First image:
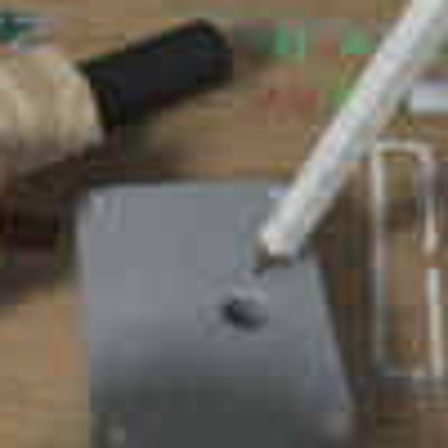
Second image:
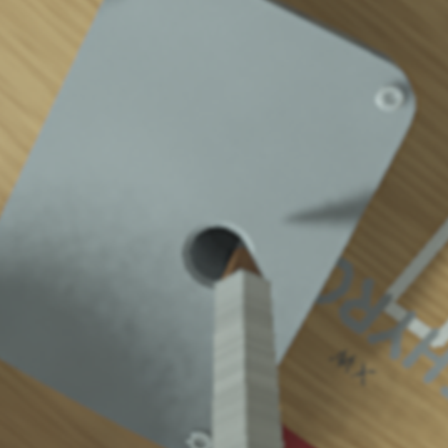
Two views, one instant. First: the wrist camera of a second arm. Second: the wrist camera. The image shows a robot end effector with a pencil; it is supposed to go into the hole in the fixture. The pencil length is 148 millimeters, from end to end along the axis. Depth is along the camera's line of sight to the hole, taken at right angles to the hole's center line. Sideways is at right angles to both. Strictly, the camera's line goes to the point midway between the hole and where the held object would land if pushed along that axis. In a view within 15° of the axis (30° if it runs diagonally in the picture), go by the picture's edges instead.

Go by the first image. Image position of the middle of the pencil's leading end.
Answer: [256, 274]
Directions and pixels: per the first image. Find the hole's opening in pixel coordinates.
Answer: [247, 308]
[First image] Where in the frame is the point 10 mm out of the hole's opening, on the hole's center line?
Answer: [250, 281]
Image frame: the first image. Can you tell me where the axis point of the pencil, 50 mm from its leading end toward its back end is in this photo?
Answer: [334, 158]
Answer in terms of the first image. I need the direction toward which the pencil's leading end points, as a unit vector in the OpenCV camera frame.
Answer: [-0.24, 0.51, 0.82]
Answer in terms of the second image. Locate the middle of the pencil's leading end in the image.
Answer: [243, 242]
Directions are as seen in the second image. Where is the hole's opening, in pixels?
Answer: [218, 255]
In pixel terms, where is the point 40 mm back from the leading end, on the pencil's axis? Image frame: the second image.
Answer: [246, 388]
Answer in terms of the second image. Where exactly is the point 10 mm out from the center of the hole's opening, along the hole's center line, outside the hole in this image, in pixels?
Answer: [210, 271]
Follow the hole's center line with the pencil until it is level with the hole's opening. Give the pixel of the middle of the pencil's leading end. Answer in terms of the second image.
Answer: [246, 234]
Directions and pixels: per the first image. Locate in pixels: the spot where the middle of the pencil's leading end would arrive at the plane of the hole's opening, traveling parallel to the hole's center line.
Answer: [254, 289]
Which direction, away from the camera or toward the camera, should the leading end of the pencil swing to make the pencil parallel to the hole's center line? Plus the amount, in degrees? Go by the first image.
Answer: toward, 9.4°
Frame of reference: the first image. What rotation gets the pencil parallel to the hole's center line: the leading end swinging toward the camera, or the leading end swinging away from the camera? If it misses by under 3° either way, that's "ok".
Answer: toward
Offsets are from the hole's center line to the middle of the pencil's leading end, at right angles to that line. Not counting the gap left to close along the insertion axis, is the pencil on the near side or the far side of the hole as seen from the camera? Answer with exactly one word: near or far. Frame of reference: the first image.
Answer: far
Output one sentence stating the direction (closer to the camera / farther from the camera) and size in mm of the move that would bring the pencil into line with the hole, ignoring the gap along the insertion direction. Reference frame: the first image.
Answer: Move it 6.7 mm closer to the camera.
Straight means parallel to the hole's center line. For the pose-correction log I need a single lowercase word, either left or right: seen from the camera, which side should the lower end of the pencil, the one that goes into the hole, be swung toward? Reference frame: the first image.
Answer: right
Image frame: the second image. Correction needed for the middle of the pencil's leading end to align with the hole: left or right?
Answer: left
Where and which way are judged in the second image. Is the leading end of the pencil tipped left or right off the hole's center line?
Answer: left
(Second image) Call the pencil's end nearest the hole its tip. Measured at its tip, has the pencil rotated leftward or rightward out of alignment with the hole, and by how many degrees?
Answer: Leftward, 12.8°
